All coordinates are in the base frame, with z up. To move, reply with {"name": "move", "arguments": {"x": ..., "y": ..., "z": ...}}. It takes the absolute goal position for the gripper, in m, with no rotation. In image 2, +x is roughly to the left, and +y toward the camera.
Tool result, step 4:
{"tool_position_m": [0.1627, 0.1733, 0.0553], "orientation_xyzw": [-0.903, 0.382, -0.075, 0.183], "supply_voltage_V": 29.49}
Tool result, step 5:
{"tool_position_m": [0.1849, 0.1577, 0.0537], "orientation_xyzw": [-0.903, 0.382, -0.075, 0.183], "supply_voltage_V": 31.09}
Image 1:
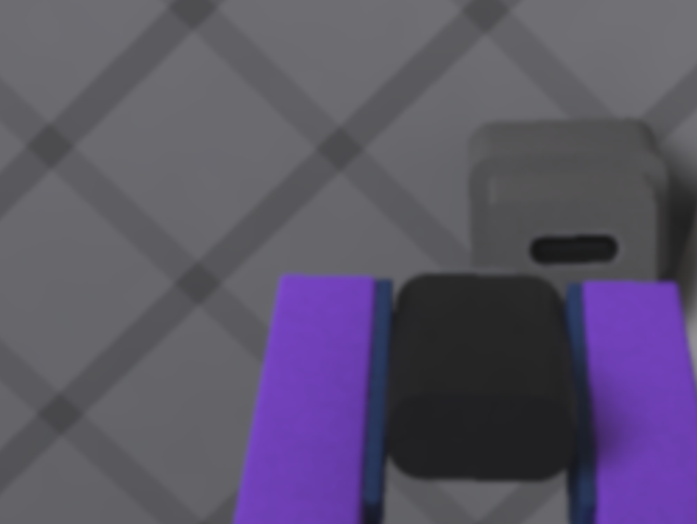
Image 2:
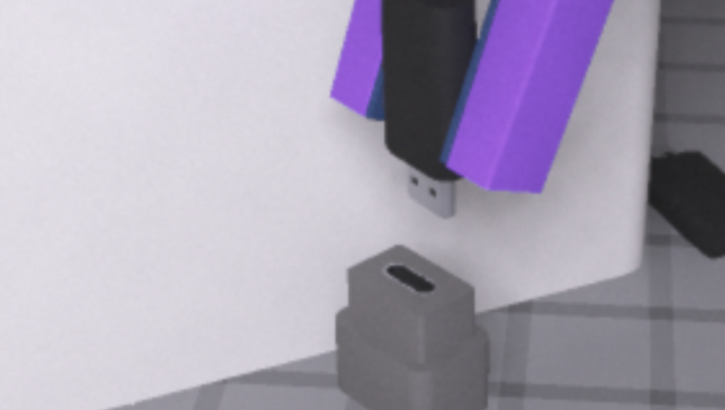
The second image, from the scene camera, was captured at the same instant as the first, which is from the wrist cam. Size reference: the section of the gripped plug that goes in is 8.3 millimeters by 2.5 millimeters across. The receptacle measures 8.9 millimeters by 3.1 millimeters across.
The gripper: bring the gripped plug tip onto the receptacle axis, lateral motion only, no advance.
{"name": "move", "arguments": {"x": 0.1890, "y": 0.1483, "z": 0.0537}}
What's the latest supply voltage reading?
31.09 V
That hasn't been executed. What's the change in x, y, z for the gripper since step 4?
[0.0222, -0.0156, -0.0016]
